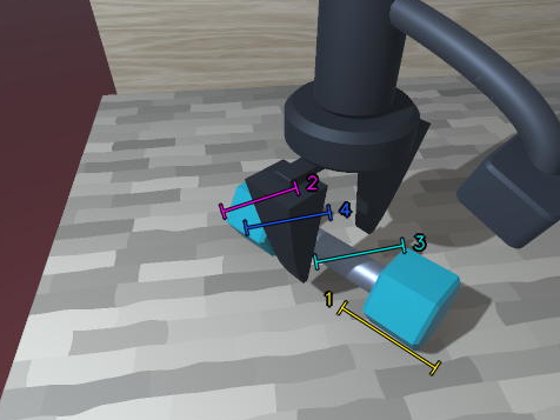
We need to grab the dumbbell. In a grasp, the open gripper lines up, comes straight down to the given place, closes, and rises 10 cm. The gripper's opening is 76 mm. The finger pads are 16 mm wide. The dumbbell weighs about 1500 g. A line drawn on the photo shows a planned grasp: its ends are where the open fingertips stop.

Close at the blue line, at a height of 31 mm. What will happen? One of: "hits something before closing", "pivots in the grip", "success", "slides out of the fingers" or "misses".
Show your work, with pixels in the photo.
Open fingertips: (246, 228) and (329, 212)
Way in: a finger hits the dumbbell at (242, 211).
Answer: hits something before closing
